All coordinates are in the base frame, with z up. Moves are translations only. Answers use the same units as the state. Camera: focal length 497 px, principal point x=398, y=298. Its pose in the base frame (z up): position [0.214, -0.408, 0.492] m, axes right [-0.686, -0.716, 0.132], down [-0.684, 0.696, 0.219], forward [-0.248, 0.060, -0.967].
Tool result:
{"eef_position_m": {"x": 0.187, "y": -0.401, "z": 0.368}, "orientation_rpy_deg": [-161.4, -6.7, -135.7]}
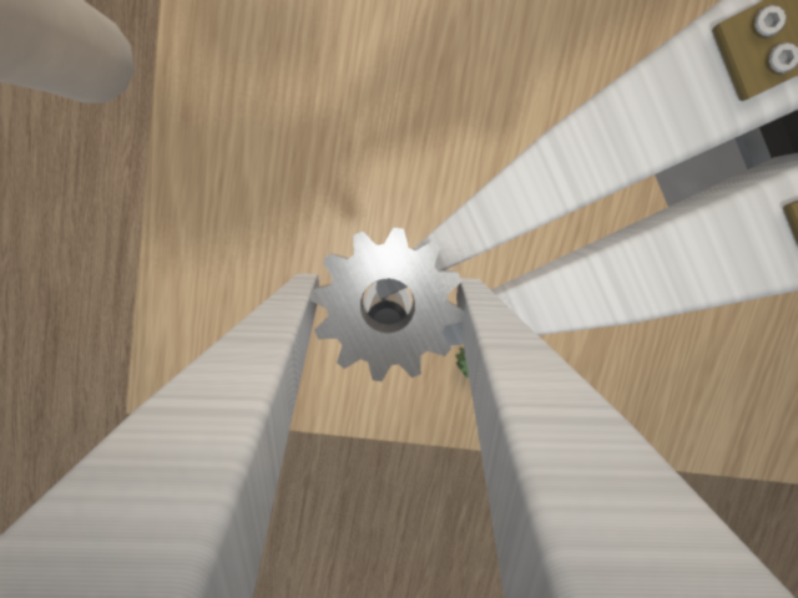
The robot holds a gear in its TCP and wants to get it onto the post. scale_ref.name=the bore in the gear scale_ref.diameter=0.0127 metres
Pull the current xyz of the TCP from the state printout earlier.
{"x": 0.187, "y": -0.401, "z": 0.368}

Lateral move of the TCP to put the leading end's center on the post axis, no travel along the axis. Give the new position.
{"x": 0.183, "y": -0.397, "z": 0.369}
